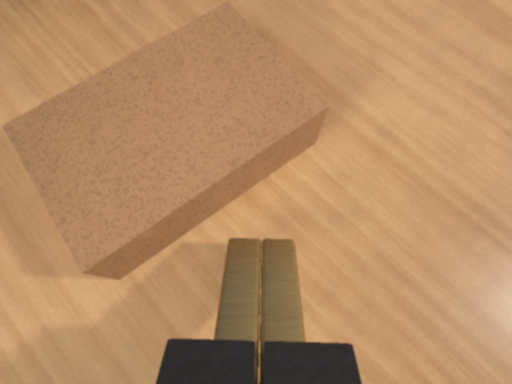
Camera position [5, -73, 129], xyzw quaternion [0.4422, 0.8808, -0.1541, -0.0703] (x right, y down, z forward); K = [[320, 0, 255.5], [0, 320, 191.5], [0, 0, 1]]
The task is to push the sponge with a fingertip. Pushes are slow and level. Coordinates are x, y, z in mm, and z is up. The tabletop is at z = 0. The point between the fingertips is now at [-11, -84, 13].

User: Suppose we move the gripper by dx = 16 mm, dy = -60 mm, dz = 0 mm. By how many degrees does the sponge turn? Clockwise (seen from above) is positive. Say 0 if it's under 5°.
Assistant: 31
